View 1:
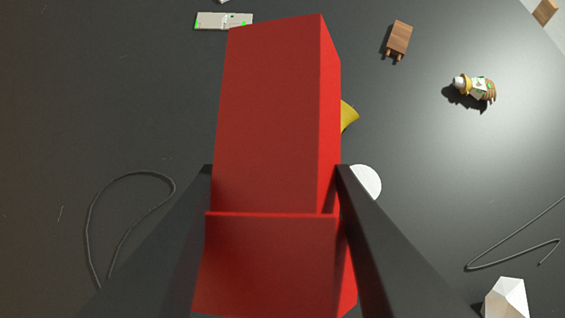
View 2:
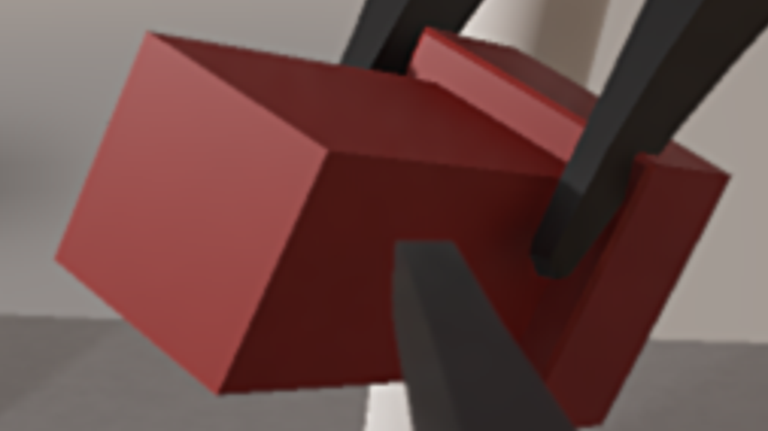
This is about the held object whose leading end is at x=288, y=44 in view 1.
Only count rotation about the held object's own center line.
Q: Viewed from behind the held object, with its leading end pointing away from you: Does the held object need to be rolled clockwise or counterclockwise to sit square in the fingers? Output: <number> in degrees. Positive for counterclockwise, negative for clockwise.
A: -20

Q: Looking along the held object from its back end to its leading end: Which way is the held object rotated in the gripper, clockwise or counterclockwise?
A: counterclockwise

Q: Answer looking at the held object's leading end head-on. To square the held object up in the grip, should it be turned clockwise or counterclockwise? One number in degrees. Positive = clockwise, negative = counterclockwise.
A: -20
